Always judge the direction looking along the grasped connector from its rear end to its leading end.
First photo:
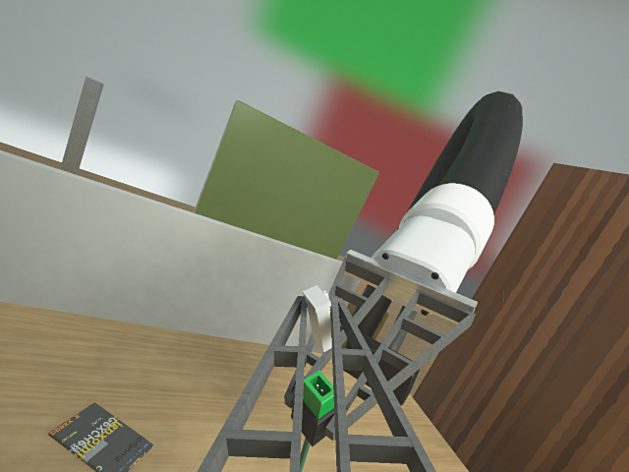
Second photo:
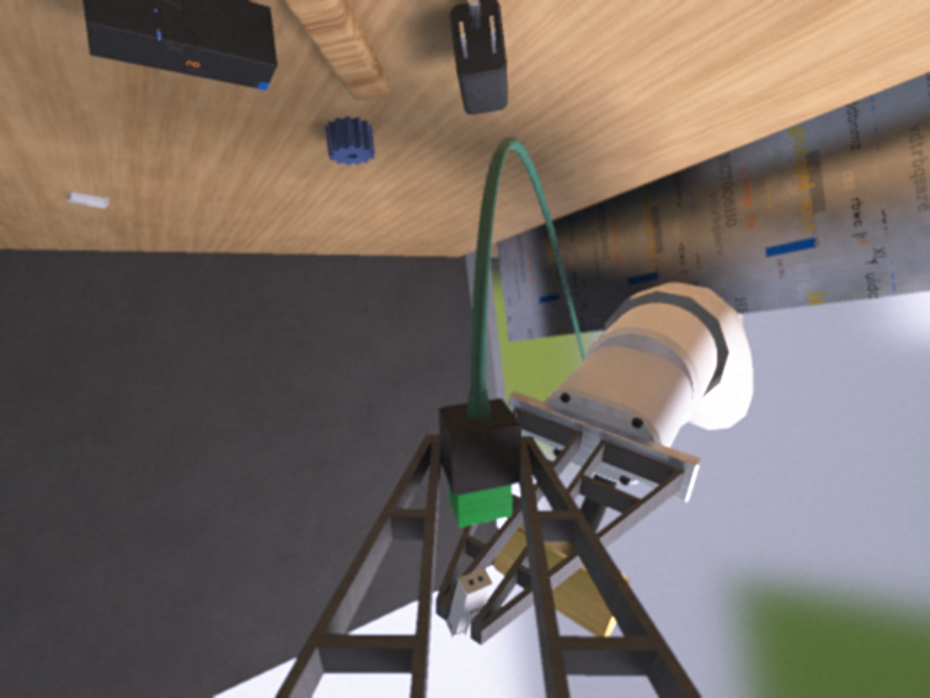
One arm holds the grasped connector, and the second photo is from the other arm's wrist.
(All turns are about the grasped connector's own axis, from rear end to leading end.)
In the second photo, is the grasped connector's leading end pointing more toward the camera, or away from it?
toward
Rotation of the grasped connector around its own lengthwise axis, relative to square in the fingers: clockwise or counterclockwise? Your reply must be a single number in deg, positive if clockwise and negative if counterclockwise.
-27.6
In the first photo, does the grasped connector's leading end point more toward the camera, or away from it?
away
